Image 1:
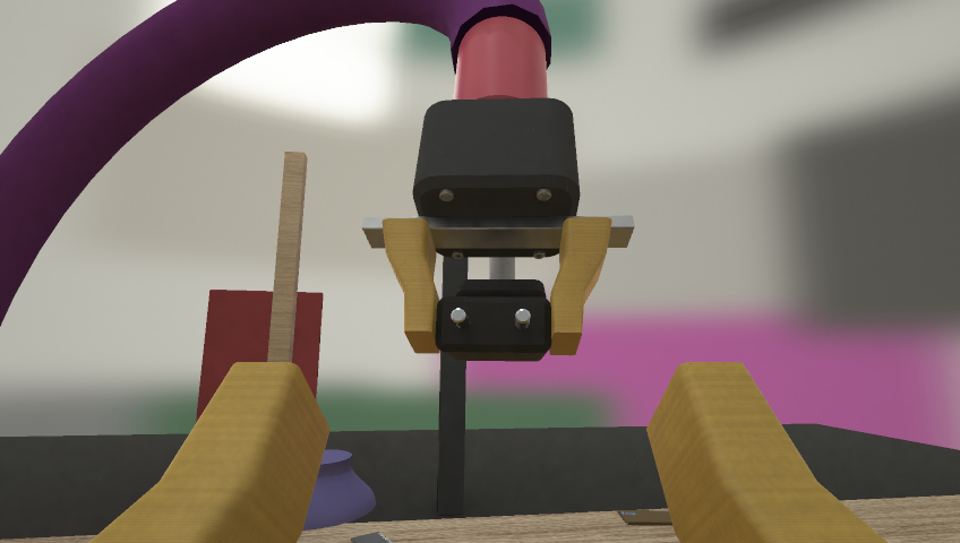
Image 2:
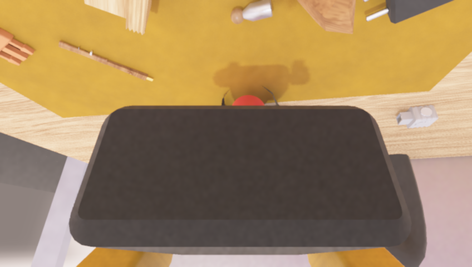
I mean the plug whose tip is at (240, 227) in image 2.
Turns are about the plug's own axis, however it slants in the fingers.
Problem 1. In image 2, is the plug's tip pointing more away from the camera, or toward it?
Away
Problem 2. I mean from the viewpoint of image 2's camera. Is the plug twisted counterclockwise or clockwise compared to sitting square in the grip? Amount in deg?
0.0°
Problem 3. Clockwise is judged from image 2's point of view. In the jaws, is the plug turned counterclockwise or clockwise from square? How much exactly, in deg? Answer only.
0.0°
